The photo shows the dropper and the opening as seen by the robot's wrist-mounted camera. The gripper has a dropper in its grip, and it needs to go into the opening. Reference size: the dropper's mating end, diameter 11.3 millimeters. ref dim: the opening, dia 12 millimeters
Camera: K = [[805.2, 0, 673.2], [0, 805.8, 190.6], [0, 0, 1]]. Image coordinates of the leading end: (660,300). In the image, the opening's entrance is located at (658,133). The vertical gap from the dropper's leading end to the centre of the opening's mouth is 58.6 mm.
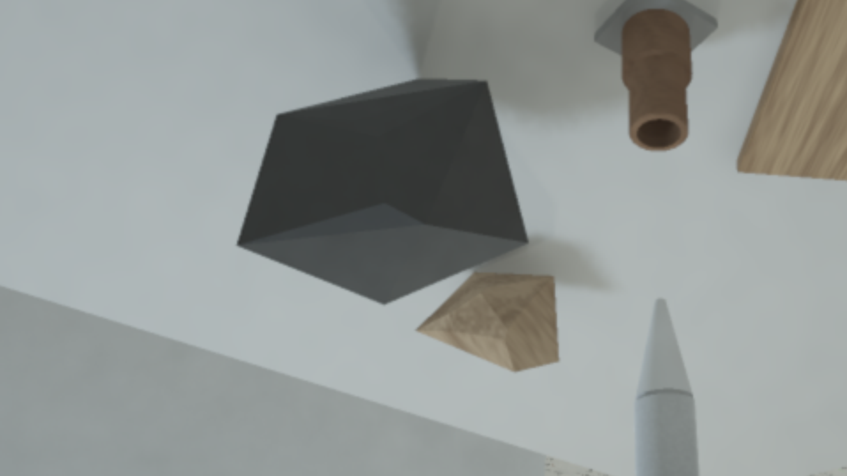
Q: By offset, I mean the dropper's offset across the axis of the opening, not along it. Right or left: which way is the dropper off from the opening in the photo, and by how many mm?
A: Left, 0.8 mm

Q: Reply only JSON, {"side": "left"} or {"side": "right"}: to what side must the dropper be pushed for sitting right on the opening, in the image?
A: {"side": "right"}

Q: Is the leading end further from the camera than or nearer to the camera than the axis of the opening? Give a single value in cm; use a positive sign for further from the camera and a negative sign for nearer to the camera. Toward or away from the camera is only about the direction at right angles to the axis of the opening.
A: -1.60

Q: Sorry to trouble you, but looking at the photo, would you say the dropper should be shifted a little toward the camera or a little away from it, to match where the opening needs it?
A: away

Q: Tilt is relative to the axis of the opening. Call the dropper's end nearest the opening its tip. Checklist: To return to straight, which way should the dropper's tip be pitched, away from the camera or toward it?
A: The tip should be pitched 5° away from the camera.

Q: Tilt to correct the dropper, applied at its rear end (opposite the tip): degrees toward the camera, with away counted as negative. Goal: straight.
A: 5°

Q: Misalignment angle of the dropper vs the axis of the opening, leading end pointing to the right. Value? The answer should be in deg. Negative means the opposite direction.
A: -1
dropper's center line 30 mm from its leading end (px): (666,448)
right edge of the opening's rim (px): (681,133)
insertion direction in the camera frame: [-0.03, -0.81, 0.59]
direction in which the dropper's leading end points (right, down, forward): [-0.05, -0.86, 0.51]
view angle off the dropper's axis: 67°
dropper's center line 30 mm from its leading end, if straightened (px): (664,444)
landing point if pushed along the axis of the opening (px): (654,92)
